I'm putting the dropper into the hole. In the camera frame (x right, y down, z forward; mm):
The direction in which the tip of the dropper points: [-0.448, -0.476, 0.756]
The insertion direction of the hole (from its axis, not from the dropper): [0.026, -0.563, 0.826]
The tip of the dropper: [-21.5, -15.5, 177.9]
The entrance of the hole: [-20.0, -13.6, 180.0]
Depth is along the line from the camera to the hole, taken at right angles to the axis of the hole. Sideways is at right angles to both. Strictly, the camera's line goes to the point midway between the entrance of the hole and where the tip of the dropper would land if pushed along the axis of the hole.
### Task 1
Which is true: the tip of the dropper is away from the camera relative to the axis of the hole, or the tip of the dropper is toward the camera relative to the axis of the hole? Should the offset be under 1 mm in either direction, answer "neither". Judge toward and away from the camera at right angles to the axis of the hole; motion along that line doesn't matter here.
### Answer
toward
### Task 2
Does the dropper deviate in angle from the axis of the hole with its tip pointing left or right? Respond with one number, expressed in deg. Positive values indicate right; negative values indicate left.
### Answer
-26
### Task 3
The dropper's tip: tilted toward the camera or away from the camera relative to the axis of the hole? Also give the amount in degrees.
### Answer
10° away
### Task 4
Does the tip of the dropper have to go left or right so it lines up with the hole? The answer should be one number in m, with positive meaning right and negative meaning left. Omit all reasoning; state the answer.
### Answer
0.0021
